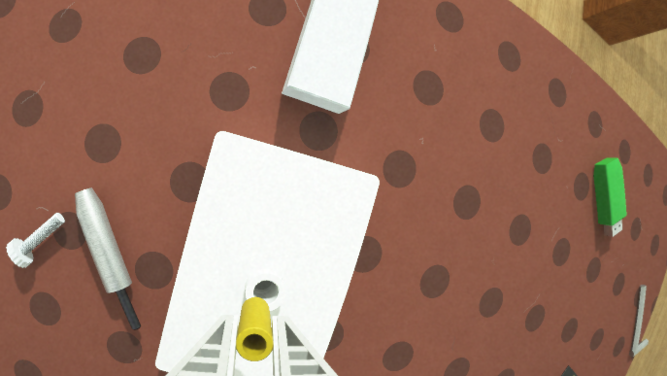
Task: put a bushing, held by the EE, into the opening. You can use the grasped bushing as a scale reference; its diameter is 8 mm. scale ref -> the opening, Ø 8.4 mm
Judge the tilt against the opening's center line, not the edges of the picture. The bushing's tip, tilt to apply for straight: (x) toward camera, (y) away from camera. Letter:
x
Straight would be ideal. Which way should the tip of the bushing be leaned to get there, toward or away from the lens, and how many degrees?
Toward the lens, 7°
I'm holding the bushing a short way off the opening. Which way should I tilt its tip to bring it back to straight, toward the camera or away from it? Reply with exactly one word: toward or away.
toward
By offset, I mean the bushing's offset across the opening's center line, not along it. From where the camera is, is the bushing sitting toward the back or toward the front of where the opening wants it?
front
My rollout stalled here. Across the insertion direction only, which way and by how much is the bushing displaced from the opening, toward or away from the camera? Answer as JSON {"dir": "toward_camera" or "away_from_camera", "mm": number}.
{"dir": "toward_camera", "mm": 2.0}
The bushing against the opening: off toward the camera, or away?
toward the camera
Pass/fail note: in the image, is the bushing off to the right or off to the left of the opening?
Off to the left
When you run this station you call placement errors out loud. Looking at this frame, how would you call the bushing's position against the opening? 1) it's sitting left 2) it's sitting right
1
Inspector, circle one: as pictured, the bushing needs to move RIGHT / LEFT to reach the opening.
Right
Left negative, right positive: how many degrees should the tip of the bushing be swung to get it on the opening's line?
-3°
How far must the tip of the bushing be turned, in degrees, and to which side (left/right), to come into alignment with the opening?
3 degrees, left
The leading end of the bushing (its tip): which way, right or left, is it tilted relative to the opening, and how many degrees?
Right, 3°
